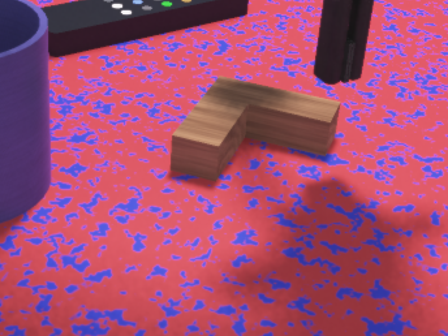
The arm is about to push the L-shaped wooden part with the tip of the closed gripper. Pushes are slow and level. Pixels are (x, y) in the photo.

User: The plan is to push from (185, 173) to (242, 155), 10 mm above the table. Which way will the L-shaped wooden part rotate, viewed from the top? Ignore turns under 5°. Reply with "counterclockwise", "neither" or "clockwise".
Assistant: counterclockwise
